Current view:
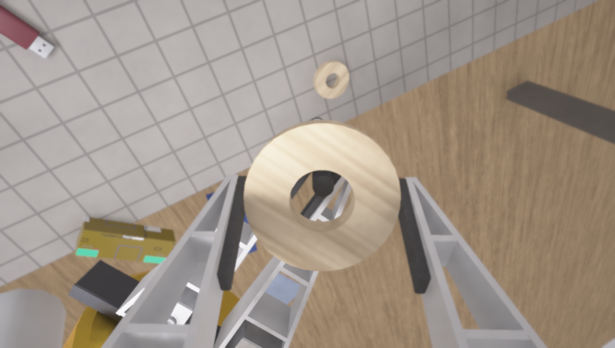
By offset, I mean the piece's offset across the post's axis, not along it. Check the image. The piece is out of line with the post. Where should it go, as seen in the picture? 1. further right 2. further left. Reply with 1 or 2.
1

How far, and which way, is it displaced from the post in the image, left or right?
0.7 mm left
